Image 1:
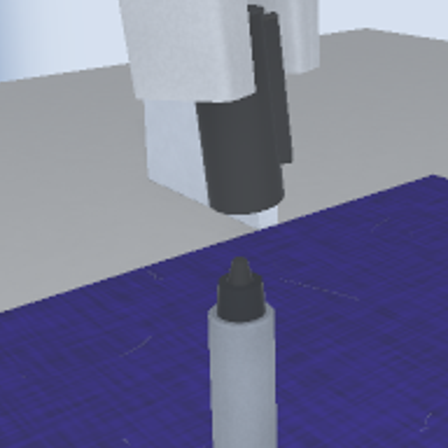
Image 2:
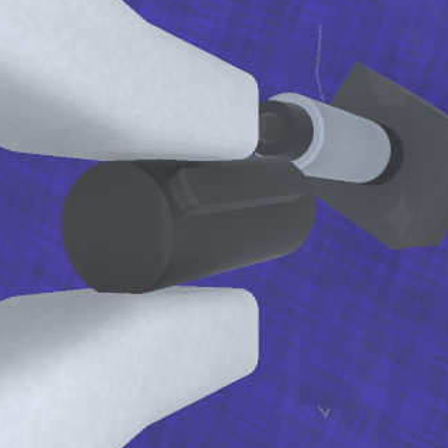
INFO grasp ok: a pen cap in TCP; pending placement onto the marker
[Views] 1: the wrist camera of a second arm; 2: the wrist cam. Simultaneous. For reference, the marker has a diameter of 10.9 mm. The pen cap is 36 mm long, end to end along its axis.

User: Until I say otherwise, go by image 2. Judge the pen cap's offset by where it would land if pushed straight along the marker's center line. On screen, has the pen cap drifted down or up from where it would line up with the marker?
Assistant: Down

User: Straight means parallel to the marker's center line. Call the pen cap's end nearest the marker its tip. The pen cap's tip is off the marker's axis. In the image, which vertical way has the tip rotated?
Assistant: Up

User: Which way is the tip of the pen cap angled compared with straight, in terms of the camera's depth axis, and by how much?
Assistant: Toward the camera, 2°

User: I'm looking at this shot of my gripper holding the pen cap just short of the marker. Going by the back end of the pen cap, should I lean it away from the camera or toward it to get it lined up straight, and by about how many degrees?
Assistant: Toward the camera, 2°

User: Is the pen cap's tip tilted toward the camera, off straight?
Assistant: Yes.

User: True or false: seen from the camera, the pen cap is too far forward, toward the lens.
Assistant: True
